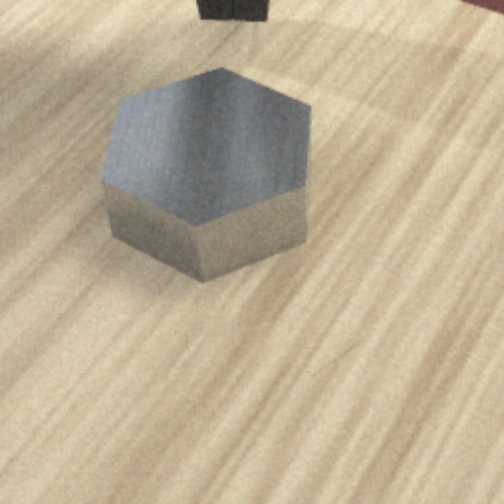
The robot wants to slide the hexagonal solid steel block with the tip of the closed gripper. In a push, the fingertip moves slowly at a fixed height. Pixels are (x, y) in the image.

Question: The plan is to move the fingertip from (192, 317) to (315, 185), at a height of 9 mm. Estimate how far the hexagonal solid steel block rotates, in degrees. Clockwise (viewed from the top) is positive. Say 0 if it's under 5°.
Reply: -52
